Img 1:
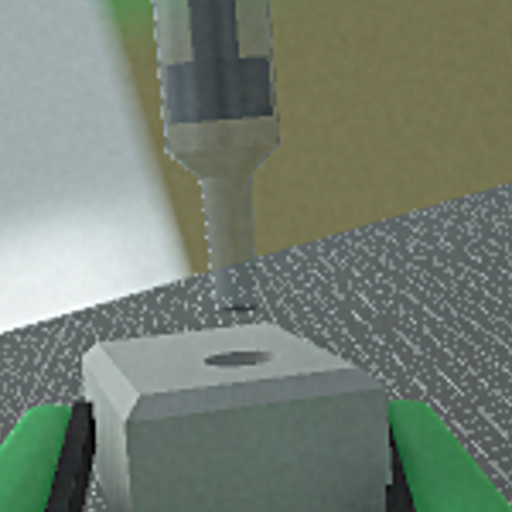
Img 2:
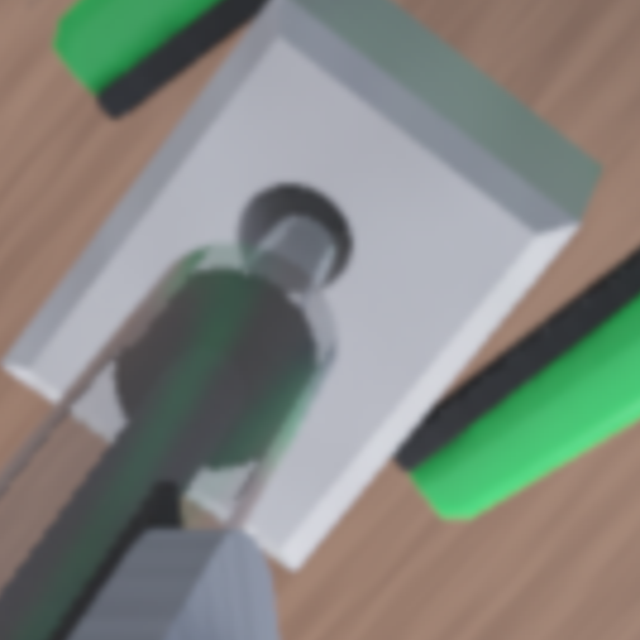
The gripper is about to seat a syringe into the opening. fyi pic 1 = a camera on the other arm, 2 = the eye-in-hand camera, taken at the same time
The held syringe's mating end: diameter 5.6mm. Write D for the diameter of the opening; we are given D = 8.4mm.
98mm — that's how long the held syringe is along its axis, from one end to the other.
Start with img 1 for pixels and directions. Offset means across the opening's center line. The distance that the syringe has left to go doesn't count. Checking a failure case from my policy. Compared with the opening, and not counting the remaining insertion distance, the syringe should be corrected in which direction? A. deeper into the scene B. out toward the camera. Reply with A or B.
A
